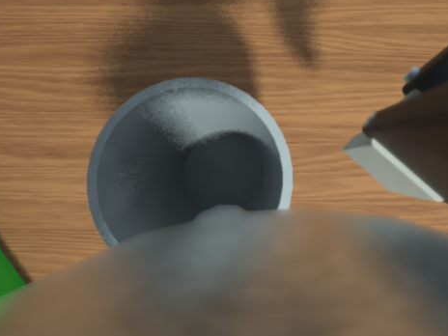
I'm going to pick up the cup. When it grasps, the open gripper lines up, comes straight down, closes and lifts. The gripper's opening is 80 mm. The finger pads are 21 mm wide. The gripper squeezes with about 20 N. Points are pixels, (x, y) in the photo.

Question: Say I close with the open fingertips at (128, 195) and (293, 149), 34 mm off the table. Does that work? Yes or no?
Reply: Yes
